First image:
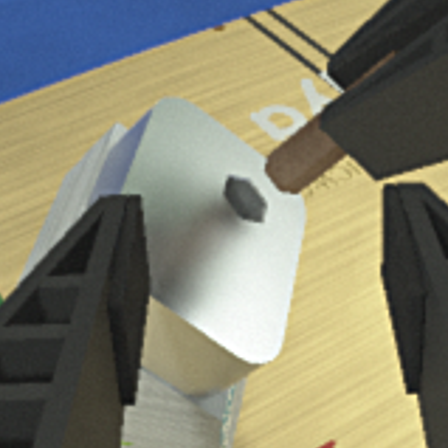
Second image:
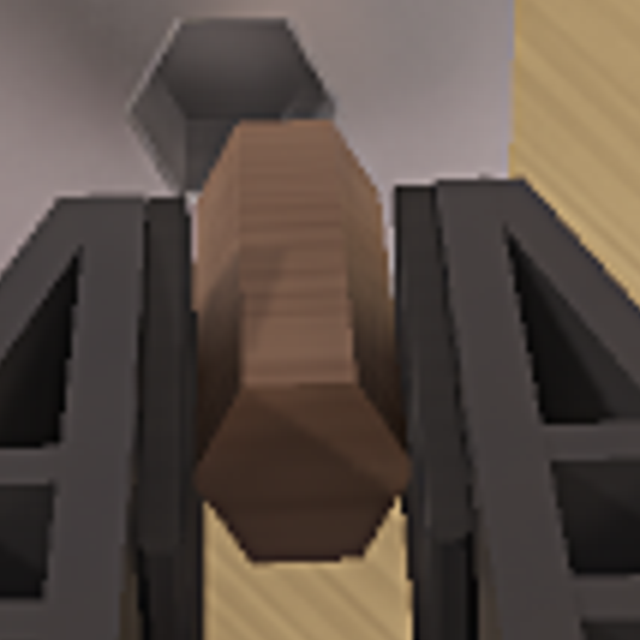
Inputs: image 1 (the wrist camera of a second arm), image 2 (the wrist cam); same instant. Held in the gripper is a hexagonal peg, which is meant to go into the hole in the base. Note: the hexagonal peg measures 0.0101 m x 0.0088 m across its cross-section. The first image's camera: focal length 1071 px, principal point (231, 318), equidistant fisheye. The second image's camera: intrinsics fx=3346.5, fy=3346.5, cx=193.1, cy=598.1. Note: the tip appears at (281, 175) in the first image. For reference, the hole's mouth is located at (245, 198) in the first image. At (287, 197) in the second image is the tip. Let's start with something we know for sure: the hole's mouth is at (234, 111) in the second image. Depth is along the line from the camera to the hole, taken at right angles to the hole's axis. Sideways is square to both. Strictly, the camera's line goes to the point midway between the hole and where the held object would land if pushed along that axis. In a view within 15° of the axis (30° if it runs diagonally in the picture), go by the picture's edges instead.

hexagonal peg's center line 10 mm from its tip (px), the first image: (314, 149)
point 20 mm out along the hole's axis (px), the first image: (310, 146)
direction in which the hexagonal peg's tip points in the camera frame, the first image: [-0.62, 0.45, 0.65]
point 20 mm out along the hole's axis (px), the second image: (235, 232)
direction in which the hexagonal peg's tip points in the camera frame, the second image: [0.01, -0.44, 0.90]
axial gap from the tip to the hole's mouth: 8.2 mm
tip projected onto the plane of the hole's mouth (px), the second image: (285, 149)
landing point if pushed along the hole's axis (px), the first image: (256, 195)
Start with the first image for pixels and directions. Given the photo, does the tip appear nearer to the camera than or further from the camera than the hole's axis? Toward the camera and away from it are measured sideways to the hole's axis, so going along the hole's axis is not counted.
further
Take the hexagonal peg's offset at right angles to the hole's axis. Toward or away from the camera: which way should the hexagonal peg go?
Toward the camera
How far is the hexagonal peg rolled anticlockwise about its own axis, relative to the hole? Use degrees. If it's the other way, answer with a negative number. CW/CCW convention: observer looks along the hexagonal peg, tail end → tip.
3
